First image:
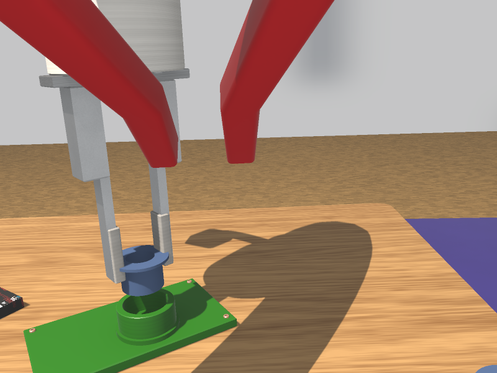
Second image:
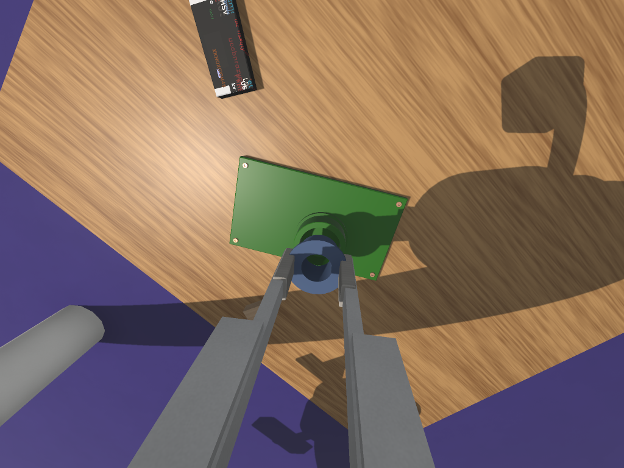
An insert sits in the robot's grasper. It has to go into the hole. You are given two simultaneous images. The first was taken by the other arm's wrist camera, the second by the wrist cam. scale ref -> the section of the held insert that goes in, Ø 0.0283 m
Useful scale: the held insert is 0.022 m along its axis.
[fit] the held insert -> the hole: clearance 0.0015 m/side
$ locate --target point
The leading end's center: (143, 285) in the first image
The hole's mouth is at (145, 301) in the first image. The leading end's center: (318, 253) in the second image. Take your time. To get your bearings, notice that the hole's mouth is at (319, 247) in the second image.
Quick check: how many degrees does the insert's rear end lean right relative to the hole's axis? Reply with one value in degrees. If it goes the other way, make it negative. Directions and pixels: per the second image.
0
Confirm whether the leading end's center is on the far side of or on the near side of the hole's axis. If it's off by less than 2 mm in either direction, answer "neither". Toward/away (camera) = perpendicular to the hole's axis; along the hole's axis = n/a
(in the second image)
neither
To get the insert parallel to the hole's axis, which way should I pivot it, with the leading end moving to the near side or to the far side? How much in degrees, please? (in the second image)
0°
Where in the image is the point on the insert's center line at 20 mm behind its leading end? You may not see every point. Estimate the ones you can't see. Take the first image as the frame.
(140, 258)
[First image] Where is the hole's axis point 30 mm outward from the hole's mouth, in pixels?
(140, 262)
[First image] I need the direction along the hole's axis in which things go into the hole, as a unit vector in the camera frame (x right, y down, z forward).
[0.04, 0.96, 0.28]
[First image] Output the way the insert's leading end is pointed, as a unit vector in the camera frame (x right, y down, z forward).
[0.03, 0.96, 0.28]
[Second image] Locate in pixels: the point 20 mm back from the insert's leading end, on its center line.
(316, 267)
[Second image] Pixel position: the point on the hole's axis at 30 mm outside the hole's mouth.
(316, 266)
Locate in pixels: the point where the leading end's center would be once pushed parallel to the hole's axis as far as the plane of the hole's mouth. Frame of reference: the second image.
(319, 246)
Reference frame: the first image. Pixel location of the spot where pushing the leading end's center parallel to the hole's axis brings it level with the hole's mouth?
(145, 301)
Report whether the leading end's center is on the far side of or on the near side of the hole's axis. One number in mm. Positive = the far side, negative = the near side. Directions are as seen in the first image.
0.6
